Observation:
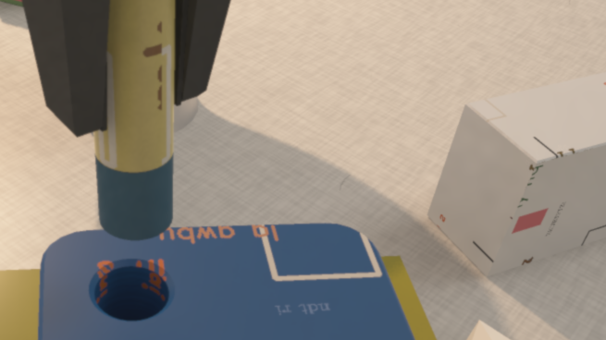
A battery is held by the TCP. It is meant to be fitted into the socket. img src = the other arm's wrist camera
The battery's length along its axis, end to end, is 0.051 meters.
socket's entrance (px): (132, 288)
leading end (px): (136, 218)
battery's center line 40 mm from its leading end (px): (131, 27)
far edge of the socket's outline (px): (132, 262)
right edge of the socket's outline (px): (169, 289)
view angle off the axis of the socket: 43°
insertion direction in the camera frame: [-0.08, 0.75, 0.65]
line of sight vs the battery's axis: 52°
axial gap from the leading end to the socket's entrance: 21 mm
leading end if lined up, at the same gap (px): (134, 215)
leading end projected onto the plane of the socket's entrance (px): (133, 291)
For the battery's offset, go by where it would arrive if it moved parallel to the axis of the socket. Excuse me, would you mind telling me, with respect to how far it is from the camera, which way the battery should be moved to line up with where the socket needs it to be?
Farther from the camera
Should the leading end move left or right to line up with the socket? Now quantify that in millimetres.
0 mm
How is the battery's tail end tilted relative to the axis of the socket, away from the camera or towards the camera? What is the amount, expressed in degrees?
away, 3°
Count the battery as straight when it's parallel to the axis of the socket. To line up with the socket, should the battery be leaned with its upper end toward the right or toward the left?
Its upper end should be leaned toward the right.
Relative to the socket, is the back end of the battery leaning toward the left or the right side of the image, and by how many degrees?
Toward the left side, 2 degrees
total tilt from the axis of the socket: 4°
